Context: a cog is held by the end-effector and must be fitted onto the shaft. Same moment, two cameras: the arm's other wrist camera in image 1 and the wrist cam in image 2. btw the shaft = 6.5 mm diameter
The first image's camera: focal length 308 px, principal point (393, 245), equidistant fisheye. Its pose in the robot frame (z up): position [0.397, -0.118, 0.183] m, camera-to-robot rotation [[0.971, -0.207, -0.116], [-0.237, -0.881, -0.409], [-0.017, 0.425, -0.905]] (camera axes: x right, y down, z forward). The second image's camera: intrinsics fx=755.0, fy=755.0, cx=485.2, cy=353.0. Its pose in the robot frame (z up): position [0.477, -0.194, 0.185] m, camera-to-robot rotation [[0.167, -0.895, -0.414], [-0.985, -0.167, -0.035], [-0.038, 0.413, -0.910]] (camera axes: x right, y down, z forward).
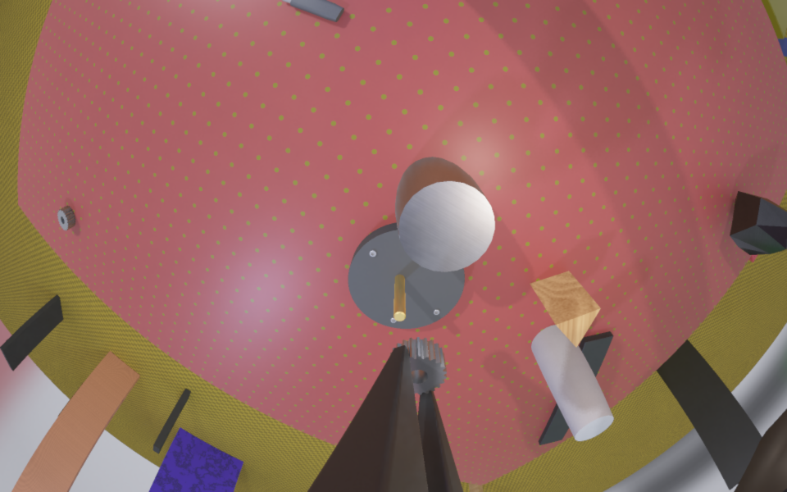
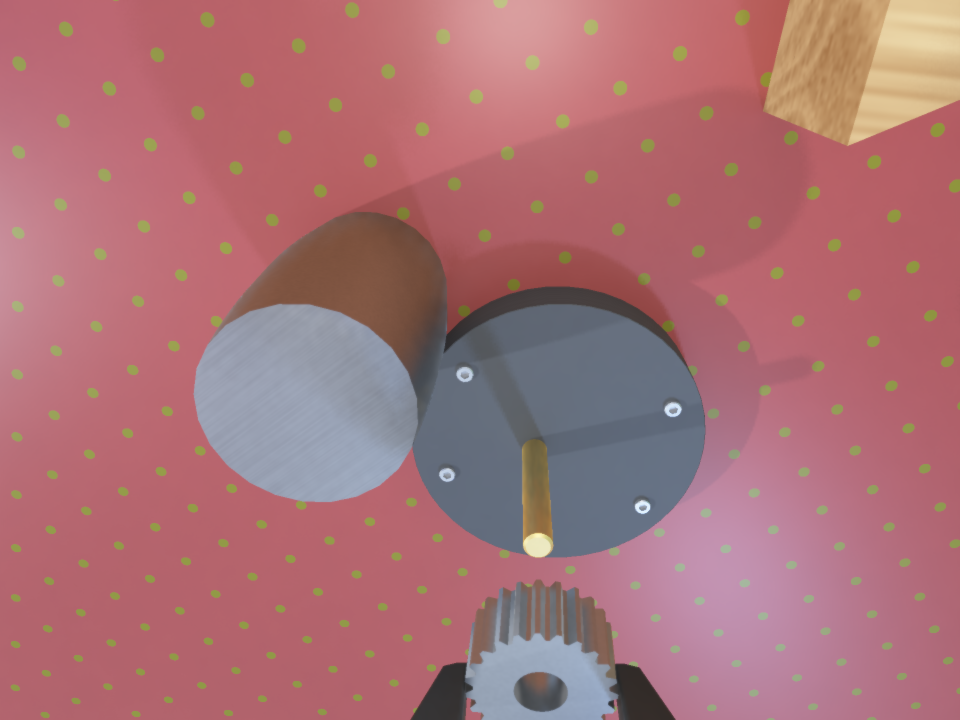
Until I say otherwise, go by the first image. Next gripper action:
Tilt the cog's tail end 2 deg farther from the camera, pivoting on its leading end. Move the cog 7.7 mm left and 3.5 mm farther from the camera. Then slide it straight on.
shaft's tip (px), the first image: (399, 317)
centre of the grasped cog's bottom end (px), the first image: (416, 357)
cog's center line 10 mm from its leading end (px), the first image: (417, 373)
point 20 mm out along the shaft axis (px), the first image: (399, 342)
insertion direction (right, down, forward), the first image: [0.02, -0.43, 0.90]
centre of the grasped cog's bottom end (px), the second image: (541, 635)
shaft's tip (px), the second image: (538, 547)
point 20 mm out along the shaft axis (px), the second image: (541, 614)
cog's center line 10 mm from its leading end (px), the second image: (540, 682)
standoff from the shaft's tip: 33.7 mm
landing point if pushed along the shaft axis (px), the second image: (536, 514)
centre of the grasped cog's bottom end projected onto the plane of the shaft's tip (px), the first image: (414, 311)
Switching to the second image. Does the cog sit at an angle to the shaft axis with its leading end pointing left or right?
right
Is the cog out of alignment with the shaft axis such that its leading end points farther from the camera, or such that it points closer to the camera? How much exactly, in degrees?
farther, 1 deg
